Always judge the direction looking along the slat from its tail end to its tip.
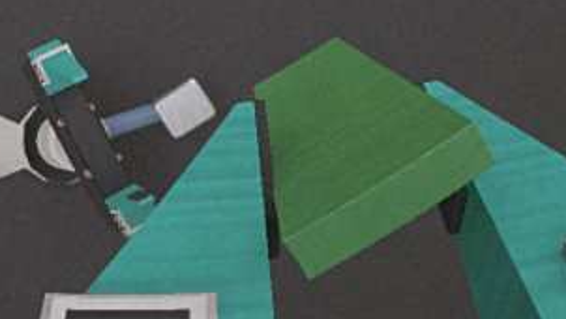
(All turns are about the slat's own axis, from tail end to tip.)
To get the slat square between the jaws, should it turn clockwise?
Yes
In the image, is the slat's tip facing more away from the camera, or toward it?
Away
